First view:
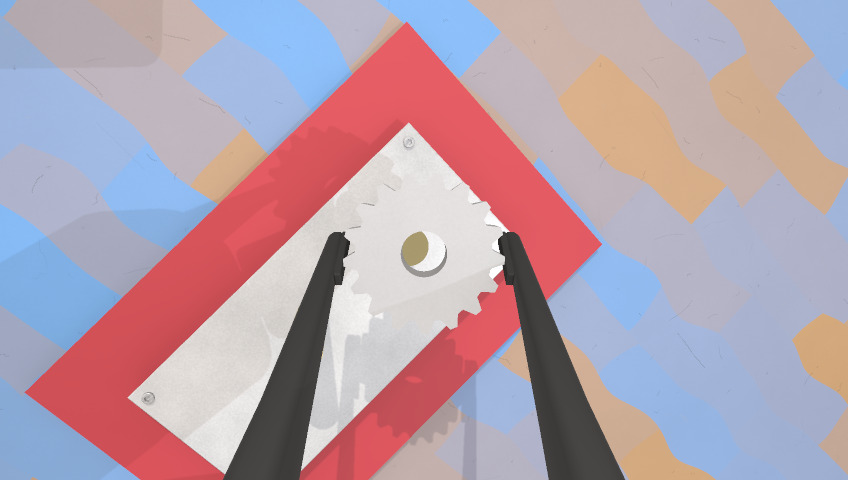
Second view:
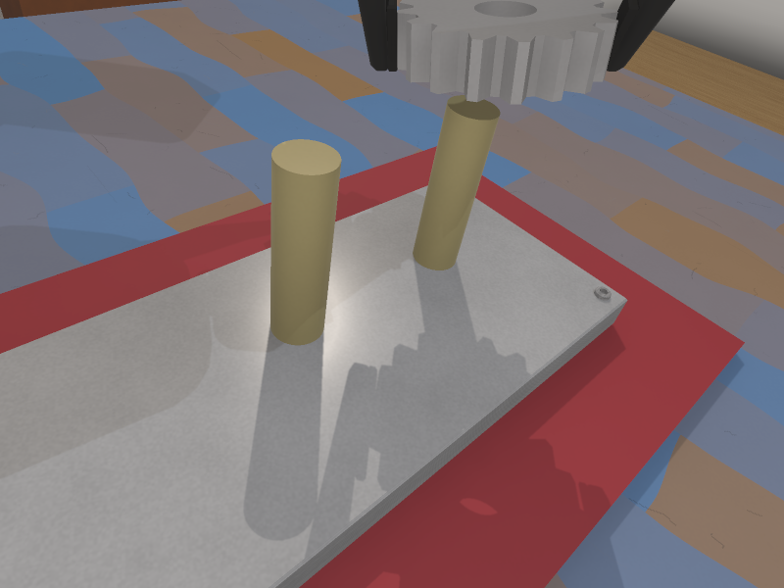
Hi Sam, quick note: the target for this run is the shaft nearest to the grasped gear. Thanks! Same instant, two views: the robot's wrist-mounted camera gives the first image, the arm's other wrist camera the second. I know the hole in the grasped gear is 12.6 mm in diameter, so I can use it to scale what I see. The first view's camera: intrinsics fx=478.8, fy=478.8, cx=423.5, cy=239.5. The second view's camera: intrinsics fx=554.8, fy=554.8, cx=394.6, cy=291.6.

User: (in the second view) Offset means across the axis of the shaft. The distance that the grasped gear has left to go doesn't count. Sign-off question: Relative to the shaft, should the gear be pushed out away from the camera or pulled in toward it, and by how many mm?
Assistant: In toward the camera, 0.9 mm
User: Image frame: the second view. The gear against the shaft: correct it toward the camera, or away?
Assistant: toward the camera
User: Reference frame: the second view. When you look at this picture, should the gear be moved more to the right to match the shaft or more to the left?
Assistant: left
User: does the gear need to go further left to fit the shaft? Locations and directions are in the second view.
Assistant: yes
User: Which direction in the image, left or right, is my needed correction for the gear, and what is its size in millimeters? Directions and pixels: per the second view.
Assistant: Left, 2.8 mm
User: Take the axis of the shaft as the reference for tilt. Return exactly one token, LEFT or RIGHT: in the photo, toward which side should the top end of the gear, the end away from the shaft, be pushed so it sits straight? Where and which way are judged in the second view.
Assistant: RIGHT
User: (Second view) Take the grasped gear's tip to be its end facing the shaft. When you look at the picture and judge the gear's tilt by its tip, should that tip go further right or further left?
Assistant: The tip should go further left.
